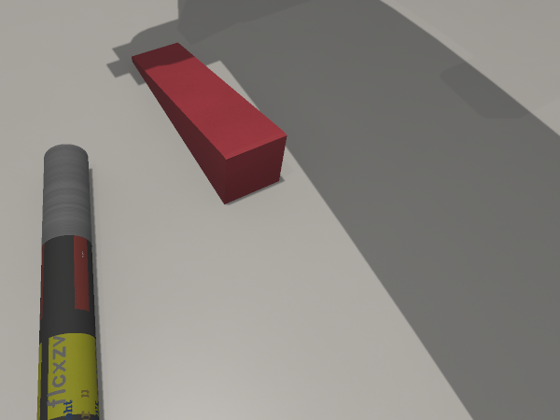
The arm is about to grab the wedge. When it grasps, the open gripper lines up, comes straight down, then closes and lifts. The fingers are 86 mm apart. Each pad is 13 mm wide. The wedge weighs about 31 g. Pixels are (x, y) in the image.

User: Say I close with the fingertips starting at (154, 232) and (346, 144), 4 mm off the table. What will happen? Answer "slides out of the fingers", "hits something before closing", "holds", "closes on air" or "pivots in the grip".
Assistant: holds
